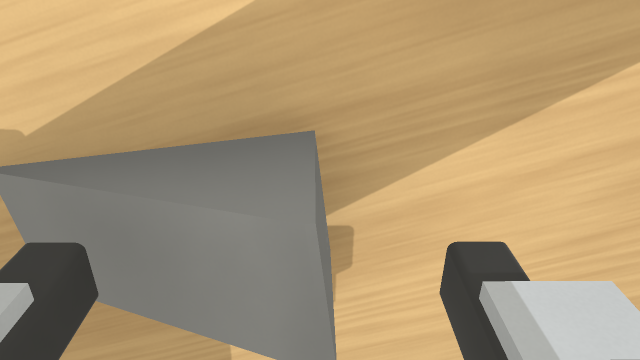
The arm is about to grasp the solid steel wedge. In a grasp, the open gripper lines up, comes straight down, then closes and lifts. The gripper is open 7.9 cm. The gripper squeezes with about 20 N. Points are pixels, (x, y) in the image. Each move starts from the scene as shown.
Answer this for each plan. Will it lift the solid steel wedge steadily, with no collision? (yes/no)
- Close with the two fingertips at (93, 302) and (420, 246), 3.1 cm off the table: no
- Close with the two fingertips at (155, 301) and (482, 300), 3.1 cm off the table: no
